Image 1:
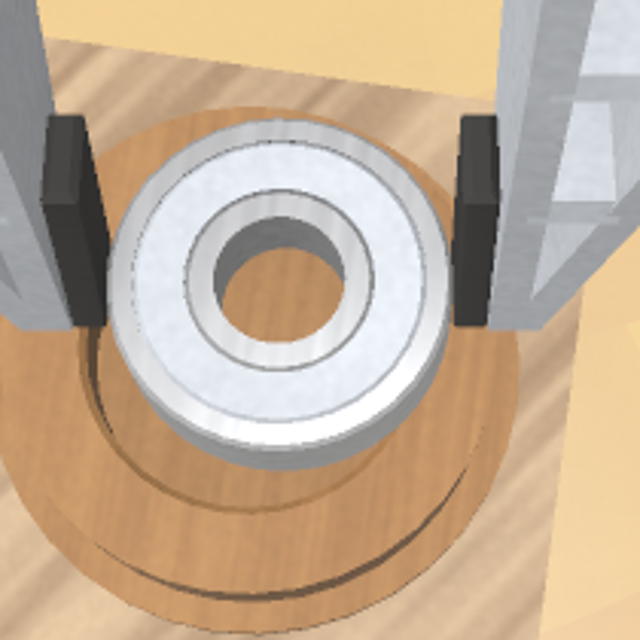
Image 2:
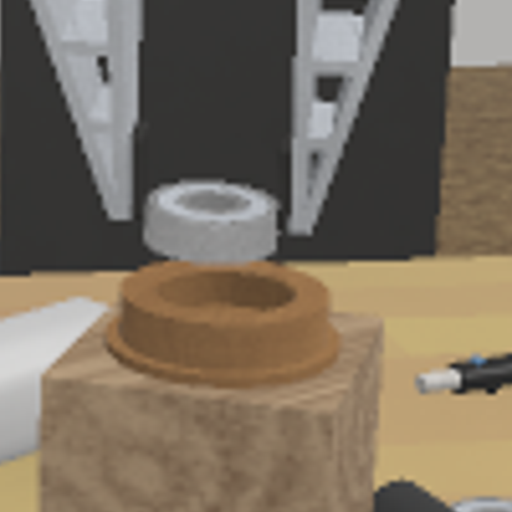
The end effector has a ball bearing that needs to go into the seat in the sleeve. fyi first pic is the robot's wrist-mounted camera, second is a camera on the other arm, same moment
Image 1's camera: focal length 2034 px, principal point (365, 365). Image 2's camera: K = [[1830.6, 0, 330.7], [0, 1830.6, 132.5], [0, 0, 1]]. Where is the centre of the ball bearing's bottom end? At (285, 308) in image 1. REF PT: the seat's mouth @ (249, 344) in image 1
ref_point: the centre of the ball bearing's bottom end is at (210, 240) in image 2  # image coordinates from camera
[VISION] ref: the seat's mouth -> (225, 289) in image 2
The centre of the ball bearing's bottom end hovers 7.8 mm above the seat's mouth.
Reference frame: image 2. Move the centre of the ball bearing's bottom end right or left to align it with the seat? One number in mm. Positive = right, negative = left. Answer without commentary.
+3
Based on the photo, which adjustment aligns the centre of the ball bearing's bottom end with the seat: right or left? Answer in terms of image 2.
Right
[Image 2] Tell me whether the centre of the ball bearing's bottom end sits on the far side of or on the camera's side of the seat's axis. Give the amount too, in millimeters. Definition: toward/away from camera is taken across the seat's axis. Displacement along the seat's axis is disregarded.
0 mm
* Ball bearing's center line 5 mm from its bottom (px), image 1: (280, 284)
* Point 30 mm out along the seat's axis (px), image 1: (220, 221)
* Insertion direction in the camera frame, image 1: [-0.01, 0.19, 0.98]
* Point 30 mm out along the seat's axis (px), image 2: (234, 96)
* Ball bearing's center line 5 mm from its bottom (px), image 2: (212, 209)
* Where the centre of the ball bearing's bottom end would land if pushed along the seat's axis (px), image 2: (208, 289)
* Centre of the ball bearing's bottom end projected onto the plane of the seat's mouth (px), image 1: (288, 335)
